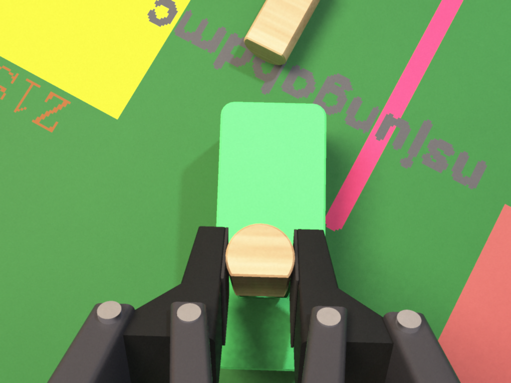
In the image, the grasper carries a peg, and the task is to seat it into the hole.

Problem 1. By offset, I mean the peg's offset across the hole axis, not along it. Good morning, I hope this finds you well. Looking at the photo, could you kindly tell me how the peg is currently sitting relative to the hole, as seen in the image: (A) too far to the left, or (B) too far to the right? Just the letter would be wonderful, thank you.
A

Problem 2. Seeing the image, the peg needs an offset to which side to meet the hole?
The right

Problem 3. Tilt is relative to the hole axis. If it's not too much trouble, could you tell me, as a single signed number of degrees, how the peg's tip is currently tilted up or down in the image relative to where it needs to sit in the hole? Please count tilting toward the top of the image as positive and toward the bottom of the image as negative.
-7°

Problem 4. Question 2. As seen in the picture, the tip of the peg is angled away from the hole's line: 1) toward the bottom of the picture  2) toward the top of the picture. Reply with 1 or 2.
1
